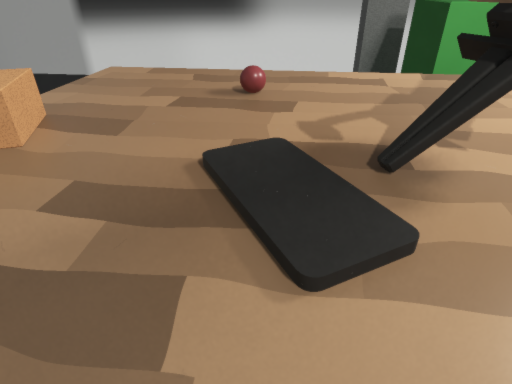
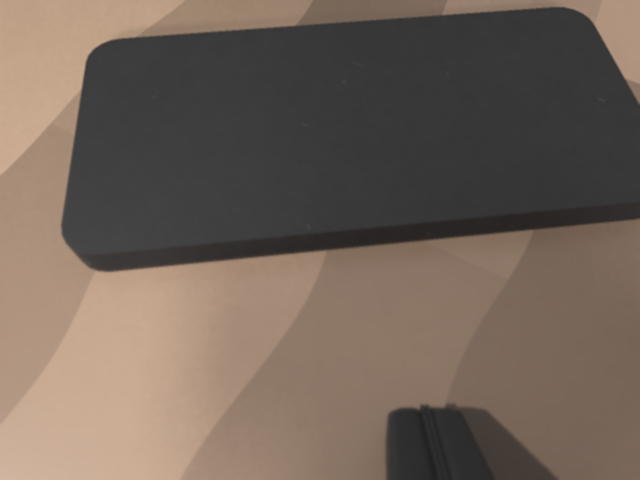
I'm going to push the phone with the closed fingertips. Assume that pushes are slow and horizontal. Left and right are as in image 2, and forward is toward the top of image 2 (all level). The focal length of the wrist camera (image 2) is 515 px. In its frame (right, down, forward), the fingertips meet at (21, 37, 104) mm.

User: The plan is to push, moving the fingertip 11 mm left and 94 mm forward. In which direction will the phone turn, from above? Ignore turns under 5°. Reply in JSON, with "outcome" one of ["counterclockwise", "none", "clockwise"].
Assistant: {"outcome": "none"}
